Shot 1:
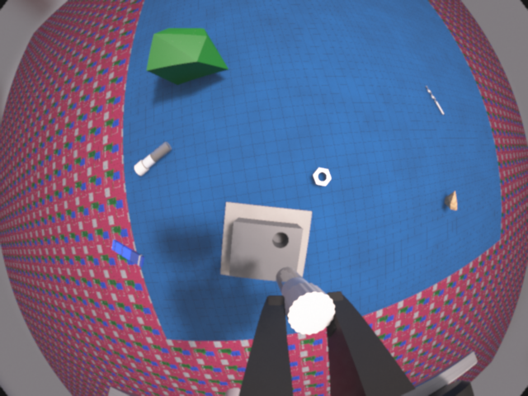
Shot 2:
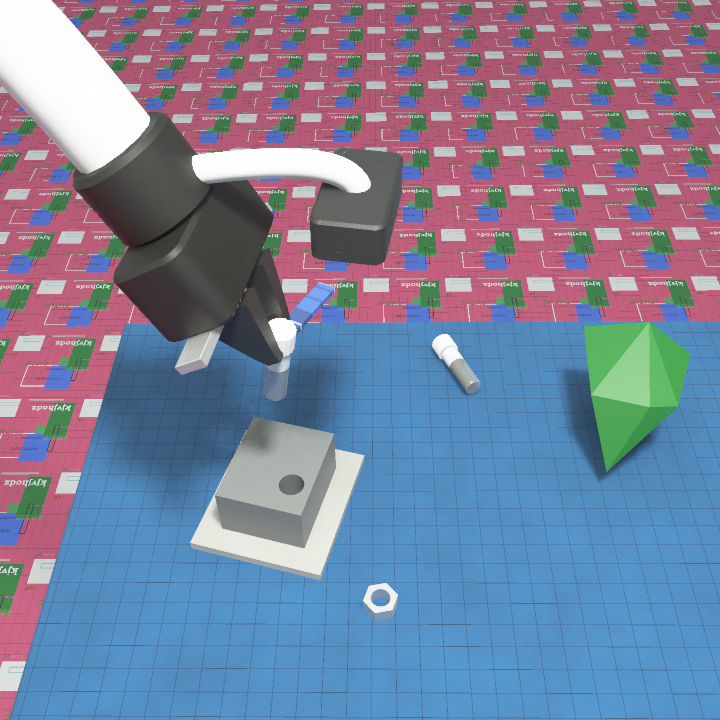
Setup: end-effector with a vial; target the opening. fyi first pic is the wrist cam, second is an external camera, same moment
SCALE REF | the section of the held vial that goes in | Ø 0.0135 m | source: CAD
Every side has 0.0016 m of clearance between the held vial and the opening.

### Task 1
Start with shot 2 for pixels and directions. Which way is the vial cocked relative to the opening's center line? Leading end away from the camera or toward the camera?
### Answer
away
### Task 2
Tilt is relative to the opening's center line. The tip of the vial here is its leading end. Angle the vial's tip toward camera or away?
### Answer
toward
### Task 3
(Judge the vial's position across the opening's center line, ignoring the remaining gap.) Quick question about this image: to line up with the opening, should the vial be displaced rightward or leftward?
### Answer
It should be displaced rightward.
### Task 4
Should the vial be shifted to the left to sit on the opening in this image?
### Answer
No
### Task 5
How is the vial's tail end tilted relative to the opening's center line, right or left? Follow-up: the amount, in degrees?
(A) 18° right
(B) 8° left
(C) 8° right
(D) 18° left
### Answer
C
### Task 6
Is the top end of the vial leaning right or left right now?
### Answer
Right
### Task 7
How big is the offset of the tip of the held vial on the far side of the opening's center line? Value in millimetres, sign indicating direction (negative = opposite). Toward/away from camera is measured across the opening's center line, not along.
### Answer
+4.2
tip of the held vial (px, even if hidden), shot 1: (286, 277)
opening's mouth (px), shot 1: (280, 240)
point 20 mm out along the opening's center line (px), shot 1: (282, 245)
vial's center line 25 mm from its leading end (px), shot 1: (294, 289)
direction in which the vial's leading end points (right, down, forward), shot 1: [-0.05, 0.15, 0.99]
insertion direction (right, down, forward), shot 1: [0.00, -0.01, 1.00]
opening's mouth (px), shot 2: (291, 484)
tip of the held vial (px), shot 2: (274, 392)
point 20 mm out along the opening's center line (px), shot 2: (289, 465)
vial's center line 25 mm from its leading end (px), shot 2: (277, 365)
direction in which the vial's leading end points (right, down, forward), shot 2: [-0.13, 0.64, 0.75]
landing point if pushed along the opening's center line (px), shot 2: (285, 480)
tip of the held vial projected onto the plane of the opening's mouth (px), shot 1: (277, 244)
